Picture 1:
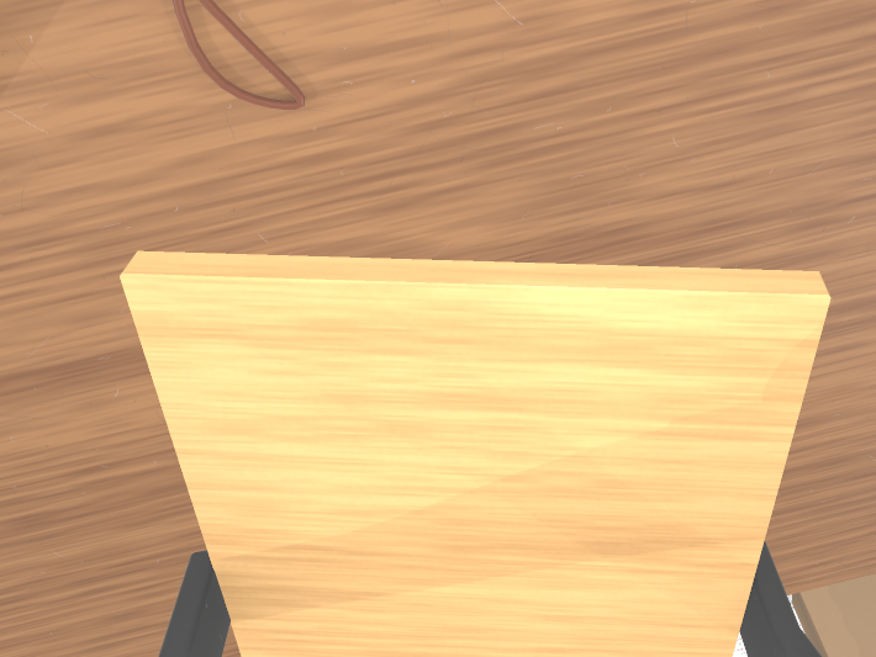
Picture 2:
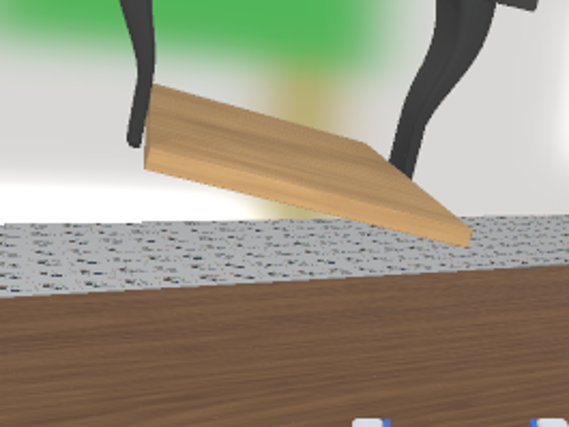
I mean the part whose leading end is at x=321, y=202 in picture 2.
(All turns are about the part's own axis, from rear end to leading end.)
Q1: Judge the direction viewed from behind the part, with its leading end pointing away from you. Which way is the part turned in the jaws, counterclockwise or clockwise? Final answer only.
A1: Counterclockwise
